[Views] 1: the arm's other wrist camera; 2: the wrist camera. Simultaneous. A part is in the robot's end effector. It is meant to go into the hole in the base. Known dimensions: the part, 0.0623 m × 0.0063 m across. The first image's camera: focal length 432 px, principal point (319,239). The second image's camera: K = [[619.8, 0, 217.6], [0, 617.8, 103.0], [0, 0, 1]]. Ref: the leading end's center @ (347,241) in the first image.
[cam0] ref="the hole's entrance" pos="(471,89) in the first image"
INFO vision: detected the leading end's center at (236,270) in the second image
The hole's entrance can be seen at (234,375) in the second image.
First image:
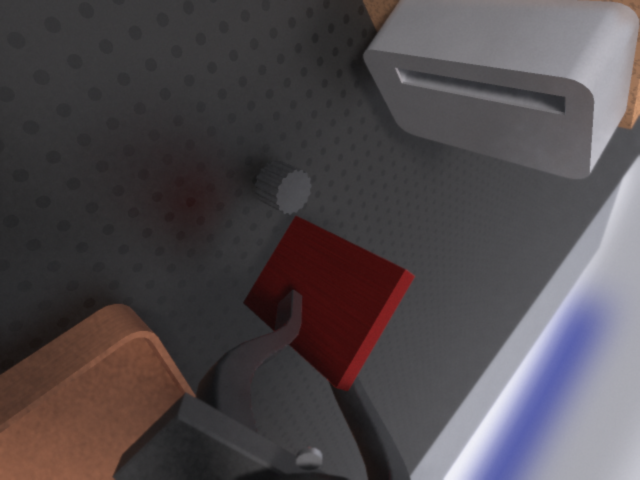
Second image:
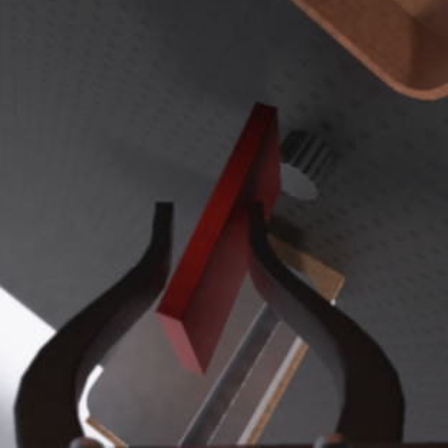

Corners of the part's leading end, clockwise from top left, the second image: (263,182), (281,188), (204,376), (183,367)
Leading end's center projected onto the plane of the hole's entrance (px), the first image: (443,93)
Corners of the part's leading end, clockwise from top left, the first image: (295,215), (405,268), (415,276), (305,221)
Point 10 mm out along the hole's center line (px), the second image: (234,368)
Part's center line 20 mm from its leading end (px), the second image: (230,240)
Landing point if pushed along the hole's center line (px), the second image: (240,336)
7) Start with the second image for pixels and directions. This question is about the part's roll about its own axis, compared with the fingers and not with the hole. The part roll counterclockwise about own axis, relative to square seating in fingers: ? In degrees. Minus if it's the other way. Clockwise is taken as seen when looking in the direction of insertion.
-24
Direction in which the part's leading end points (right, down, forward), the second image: [0.10, 0.62, 0.78]
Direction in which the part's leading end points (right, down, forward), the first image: [0.51, -0.86, 0.05]
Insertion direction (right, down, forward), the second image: [0.05, 0.59, 0.81]
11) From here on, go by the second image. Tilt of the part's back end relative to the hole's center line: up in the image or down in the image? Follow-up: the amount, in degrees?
3° up
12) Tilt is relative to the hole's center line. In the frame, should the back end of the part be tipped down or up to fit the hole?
down
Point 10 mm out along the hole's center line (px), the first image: (457,111)
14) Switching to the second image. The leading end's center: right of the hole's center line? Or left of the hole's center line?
Right
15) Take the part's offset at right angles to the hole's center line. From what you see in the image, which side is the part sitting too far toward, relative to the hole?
The right
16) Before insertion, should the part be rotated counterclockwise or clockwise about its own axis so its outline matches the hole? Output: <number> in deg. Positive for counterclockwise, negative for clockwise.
-11
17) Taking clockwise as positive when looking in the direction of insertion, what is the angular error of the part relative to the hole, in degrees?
-11°
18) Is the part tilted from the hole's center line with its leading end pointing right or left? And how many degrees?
3° right
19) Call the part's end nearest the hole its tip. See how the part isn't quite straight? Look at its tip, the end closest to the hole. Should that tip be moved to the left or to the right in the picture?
Left
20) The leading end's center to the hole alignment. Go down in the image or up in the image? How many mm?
14 mm down
